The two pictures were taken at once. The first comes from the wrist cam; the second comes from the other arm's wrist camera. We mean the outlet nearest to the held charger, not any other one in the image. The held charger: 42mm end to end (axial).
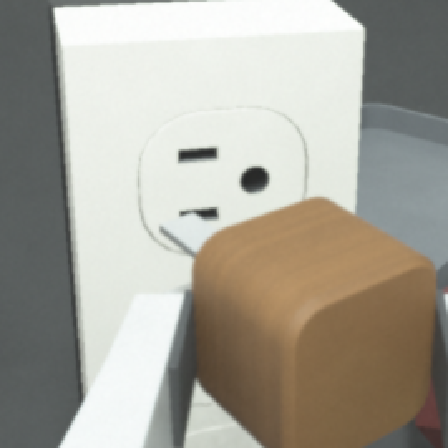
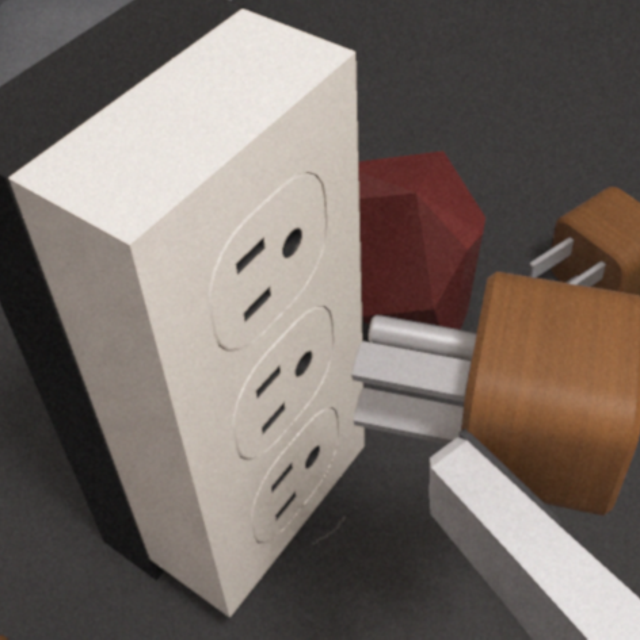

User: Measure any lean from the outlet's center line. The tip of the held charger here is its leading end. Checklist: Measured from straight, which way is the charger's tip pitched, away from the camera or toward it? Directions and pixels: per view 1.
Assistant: The tip is pitched 8° toward the camera.
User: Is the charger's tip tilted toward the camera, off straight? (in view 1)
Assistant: Yes.
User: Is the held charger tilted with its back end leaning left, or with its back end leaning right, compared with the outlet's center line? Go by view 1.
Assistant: right
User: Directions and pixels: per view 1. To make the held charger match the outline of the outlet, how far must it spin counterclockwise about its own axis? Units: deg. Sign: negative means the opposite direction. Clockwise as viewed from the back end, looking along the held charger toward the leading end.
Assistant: -2
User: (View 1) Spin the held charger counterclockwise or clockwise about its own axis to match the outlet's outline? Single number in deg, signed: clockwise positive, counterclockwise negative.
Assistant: 2
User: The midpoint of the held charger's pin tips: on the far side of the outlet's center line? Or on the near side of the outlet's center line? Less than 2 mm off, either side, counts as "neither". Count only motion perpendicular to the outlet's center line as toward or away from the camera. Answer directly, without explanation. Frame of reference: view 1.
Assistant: near side
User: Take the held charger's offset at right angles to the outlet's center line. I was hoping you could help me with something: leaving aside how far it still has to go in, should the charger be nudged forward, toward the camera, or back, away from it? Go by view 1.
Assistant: back
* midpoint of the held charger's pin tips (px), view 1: [204, 246]
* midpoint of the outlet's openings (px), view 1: [224, 183]
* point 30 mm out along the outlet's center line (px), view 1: [263, 258]
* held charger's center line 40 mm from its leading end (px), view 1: [360, 364]
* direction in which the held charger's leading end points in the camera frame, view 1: [-0.61, -0.33, 0.72]
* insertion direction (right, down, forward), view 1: [-0.29, -0.38, 0.88]
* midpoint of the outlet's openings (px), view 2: [272, 262]
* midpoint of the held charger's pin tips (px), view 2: [363, 357]
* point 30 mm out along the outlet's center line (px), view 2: [415, 336]
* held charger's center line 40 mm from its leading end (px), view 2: [618, 405]
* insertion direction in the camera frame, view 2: [-0.82, -0.39, 0.42]
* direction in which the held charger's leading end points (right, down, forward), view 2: [-0.97, -0.16, 0.18]
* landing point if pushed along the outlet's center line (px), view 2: [239, 290]
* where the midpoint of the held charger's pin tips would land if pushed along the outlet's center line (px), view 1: [178, 182]
